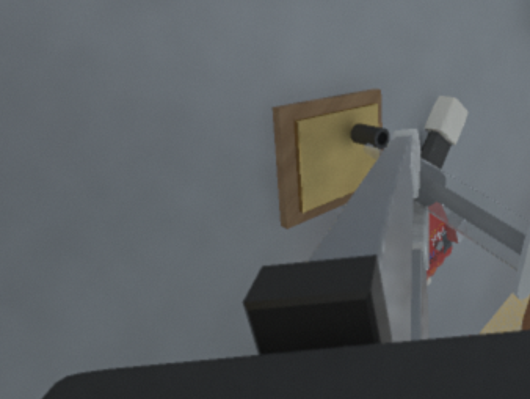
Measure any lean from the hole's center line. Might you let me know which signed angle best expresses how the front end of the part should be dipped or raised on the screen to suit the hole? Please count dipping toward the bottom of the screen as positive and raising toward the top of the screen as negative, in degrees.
+13°

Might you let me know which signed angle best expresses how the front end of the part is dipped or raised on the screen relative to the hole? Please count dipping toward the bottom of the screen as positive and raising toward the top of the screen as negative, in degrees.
-13°

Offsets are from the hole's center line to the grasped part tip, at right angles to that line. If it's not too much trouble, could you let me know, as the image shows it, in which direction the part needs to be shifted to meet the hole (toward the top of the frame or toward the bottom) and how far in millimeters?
Toward the top of the frame, 5 mm

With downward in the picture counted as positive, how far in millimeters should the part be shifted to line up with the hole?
-5 mm

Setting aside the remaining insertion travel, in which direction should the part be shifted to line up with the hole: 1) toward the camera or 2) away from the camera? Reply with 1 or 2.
2

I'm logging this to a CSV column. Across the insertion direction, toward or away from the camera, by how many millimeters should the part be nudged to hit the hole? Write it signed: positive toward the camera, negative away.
-8
